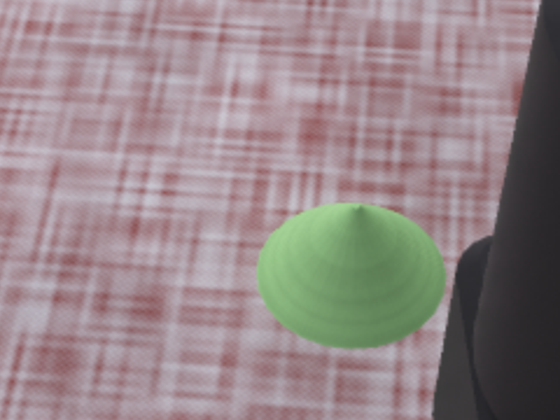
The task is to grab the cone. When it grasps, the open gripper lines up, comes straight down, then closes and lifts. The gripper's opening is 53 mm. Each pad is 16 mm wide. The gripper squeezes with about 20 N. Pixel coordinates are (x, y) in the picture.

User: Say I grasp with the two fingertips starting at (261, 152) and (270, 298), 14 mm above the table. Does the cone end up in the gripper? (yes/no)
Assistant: no
